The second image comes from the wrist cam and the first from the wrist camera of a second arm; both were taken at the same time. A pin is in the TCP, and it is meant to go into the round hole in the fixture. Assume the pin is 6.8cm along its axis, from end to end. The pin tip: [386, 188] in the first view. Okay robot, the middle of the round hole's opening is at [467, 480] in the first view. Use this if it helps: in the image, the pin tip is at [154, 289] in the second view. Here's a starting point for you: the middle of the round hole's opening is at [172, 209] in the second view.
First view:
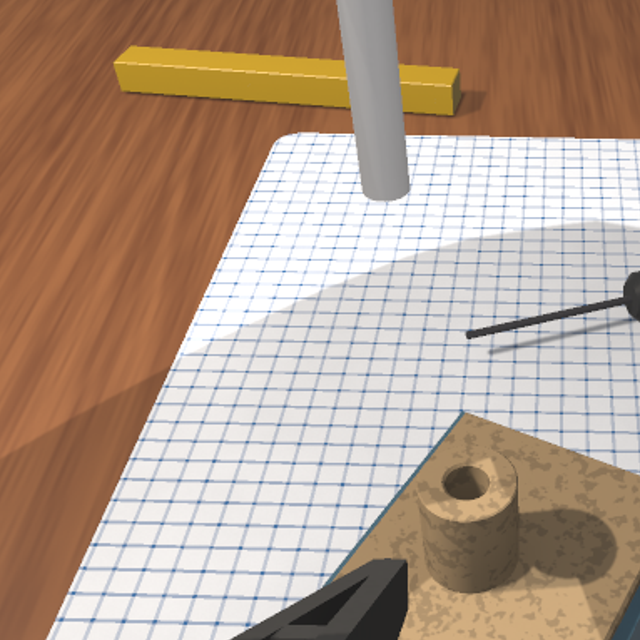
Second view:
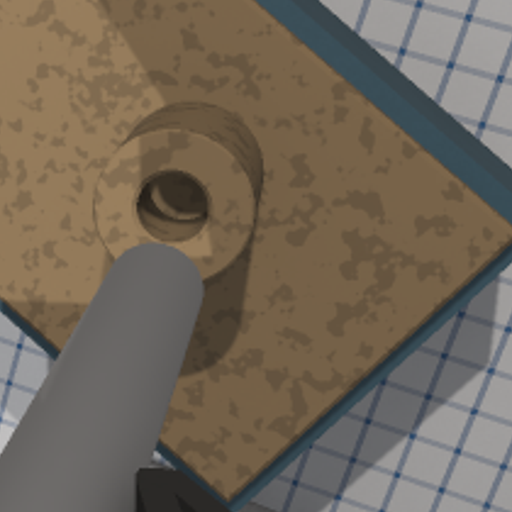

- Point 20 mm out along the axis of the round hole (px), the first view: [463, 419]
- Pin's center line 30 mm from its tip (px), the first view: [366, 20]
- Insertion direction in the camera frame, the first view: [-0.01, 0.73, 0.69]
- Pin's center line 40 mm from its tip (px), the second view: [68, 482]
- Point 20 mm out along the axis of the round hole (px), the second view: [154, 244]
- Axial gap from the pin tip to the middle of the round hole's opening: 73.8 mm
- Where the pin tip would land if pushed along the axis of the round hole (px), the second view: [221, 140]
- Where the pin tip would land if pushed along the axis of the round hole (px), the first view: [418, 467]
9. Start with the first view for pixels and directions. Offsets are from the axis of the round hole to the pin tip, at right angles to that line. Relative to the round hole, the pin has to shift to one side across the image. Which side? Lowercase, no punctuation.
right
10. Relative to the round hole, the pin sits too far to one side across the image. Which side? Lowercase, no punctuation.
left
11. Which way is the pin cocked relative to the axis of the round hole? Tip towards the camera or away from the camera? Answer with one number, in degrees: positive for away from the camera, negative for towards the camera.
0
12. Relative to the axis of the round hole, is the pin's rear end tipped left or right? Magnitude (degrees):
0°
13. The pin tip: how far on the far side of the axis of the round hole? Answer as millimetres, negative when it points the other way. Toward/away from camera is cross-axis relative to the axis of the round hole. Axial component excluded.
5.5
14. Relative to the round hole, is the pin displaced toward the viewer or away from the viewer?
Away from the viewer
